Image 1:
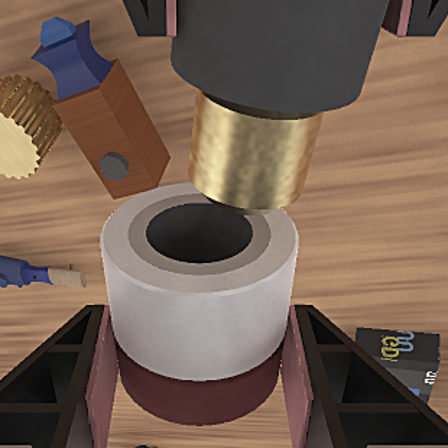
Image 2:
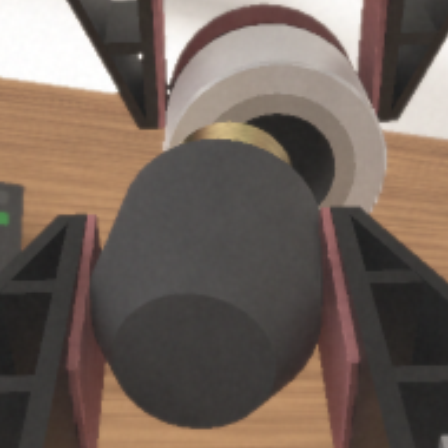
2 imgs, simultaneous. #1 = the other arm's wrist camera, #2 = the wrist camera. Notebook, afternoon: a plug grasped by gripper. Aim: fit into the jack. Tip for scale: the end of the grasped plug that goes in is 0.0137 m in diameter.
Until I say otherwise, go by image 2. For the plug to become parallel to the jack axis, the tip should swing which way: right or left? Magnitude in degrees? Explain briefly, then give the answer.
Tip at (231, 174)
30 mm back along its center line: (201, 325)
If it were straight, that would be at (244, 323)
The difference has a component of 43.2 px left
At about 12.23 px/mm, that's 43.2 / 12.23 = 3.5 mm
Its tail end leans asin(3.5 / 30) = 7° that way, so its tip points right
So: 7° left
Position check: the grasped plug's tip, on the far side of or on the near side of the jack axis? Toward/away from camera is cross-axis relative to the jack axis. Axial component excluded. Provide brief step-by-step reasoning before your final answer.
Image 2: tip at (231, 174), jack at (274, 171)
Image 1: tip at (242, 193), jack at (199, 231)
Let g be the gap along the axis, d the offset away from image 2's camera, and s the offset to the right in image 2
s ≈ -4.8 mm
In image 2 it looks -0.5 mm out along the axis: 0.41 g + 0.91 d + 0.05 s = -0.5
In image 1 it looks 4.4 mm out along the axis: 0.83 g + 0.55 d - 0.07 s = 4.4
Solving: g = 7.3 mm, d = -3.6 mm
So: near side
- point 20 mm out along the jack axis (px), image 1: (199, 72)
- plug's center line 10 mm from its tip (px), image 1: (258, 109)
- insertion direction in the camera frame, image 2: [0.01, -0.51, 0.86]
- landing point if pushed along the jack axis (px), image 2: (229, 148)
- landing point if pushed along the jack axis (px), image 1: (239, 244)
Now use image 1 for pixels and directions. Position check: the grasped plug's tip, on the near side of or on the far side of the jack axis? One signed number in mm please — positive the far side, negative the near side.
-2.7
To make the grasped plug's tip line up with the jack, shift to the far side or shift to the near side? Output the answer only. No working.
far side
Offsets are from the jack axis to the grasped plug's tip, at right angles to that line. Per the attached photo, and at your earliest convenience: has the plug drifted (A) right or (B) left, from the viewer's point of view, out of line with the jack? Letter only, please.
A
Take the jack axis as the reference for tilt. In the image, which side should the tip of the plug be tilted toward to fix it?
Right
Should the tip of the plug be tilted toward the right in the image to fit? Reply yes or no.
yes
